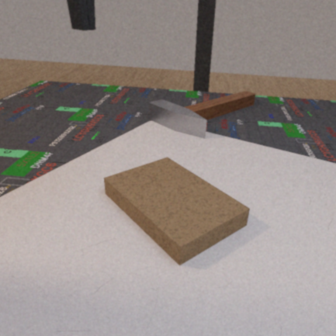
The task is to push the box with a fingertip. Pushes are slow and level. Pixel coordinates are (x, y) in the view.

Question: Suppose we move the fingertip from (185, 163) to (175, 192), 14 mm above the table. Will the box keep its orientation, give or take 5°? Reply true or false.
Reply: false
